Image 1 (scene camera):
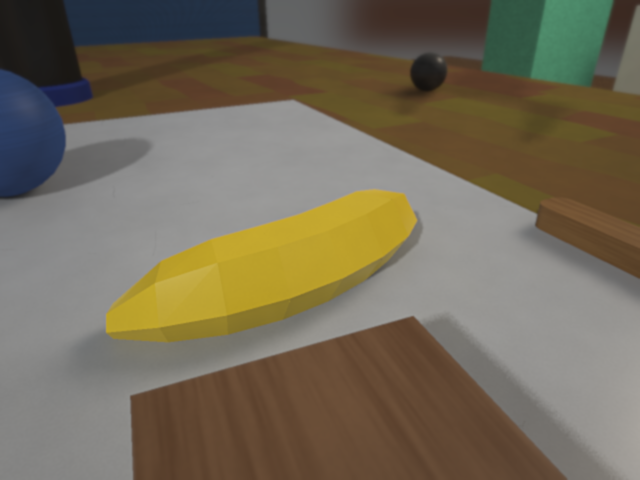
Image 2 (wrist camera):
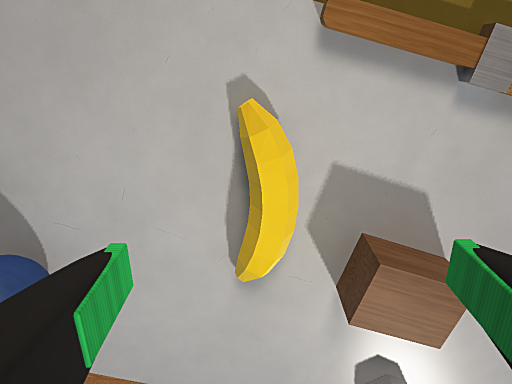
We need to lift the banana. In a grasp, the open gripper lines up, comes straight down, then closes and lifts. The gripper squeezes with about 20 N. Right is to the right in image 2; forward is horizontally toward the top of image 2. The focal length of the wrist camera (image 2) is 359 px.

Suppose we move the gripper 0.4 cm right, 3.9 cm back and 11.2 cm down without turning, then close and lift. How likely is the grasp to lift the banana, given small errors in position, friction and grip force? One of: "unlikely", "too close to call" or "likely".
unlikely
